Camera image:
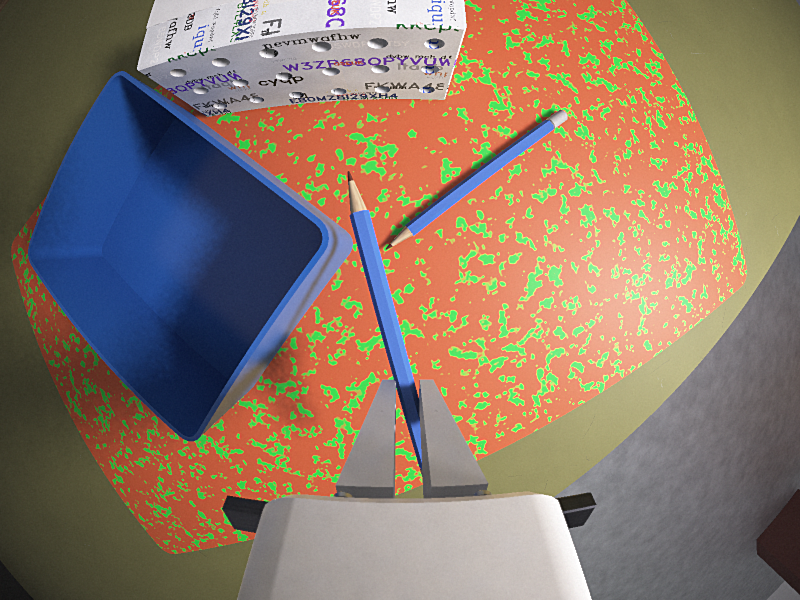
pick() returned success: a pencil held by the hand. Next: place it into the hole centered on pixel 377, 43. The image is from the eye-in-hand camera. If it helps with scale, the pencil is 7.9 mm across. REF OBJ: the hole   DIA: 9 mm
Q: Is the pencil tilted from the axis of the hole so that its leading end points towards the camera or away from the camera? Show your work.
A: If it were straight, the pencil would be seen about 77° from end-on
It's seen about 75° from end-on
Its back end leans 77 - 75 = 2° towards the camera, so its leading end points away from the camera
=> away

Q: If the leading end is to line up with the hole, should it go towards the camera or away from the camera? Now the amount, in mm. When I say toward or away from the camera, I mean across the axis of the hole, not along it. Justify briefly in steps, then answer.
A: Leading end at (348, 171), hole at (377, 43)
Gap along the axis ≈ 62.4 mm
Pushed straight in, it lands at (353, 39)
Its miss has a component of 3.8 px towards the camera
Scale that way ≈ 1.17 px/mm
Offset = 3.8 / 1.17 = 3.2 mm
=> away, 3.2 mm

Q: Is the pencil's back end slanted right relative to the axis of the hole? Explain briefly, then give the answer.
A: Leading end at (348, 171)
50 mm back along its center line: (380, 293)
If it were straight, that would be at (348, 297)
The difference has a component of 32.1 px right
At about 2.56 px/mm, that's 32.1 / 2.56 = 12.5 mm
Its back end leans asin(12.5 / 50) = 14° that way, so its leading end points left
=> yes

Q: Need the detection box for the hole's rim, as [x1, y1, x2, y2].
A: [367, 38, 387, 48]

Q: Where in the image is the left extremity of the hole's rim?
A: (367, 43)

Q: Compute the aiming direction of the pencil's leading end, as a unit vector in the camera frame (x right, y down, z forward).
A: [-0.25, -0.96, -0.11]

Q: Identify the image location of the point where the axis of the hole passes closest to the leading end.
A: (375, 173)

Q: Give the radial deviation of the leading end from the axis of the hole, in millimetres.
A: 11.3 mm
